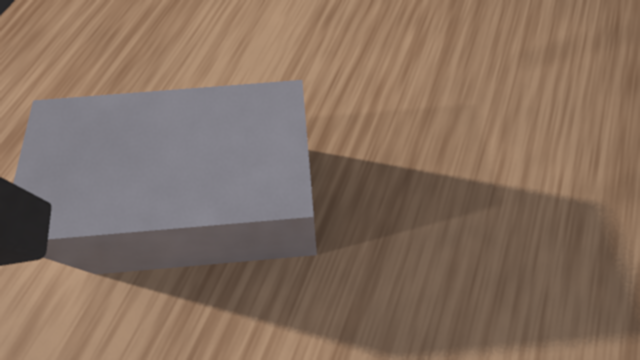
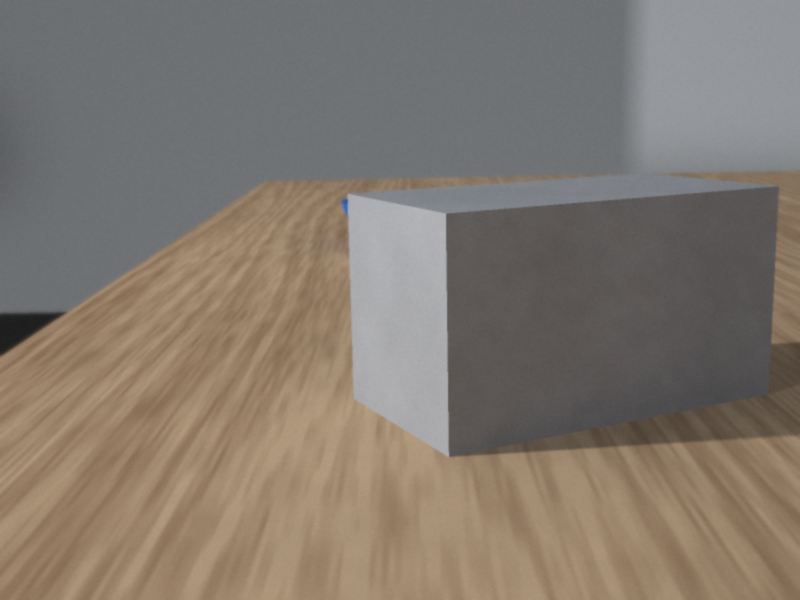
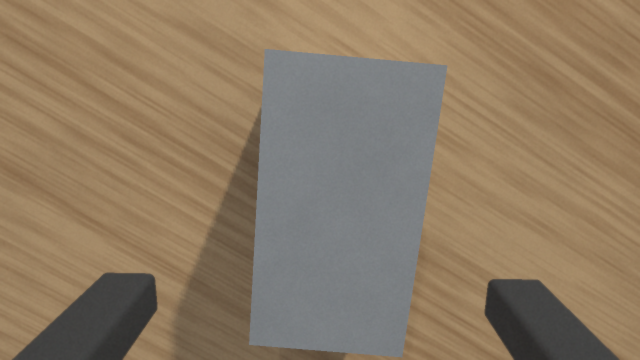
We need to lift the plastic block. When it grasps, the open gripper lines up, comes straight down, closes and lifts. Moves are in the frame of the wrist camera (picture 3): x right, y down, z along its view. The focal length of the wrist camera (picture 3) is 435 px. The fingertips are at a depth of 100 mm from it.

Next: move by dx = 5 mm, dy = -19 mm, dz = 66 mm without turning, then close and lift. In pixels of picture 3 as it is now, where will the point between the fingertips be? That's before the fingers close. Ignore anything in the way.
(333, 198)

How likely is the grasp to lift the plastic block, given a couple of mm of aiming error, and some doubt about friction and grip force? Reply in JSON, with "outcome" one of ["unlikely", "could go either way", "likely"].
{"outcome": "likely"}
